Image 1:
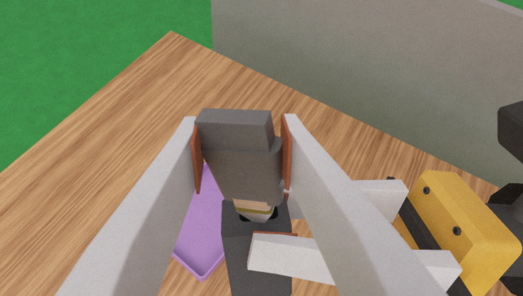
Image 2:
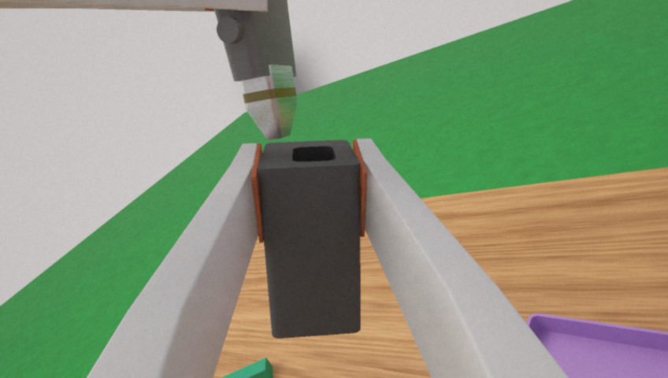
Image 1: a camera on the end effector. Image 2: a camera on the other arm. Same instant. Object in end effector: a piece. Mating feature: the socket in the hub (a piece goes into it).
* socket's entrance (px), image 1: (258, 211)
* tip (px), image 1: (259, 218)
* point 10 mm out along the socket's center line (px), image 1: (257, 198)
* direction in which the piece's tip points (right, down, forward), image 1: [0.16, 0.73, 0.66]
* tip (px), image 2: (279, 137)
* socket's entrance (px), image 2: (313, 153)
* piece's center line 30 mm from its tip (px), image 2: (260, 41)
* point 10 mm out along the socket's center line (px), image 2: (312, 123)
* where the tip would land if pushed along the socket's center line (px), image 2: (280, 154)
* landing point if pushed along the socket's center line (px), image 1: (259, 225)
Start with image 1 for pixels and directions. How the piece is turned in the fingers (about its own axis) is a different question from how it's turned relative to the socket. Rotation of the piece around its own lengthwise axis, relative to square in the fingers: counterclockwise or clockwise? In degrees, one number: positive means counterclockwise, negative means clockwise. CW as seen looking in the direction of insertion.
-20
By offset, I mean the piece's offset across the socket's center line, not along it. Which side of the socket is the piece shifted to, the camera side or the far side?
The camera side, 10.9 mm.
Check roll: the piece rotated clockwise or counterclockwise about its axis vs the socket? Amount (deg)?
clockwise, 21 deg
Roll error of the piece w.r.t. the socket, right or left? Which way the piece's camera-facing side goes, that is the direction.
left
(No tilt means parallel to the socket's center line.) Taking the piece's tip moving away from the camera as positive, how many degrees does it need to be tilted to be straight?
-8°
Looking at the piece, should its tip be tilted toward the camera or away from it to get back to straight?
toward
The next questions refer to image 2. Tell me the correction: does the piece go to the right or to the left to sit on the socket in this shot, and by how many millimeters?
To the right, 10.9 millimeters
